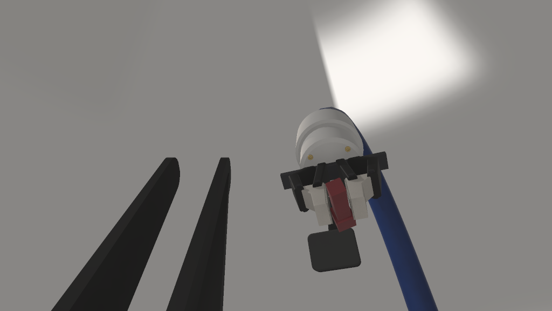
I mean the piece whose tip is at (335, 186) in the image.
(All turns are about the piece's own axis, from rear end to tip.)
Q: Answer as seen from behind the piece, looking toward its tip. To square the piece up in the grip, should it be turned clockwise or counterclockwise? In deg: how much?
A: Counterclockwise, 13.1°
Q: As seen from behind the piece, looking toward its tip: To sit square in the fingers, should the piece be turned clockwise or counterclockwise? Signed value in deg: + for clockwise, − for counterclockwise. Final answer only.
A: -13.1
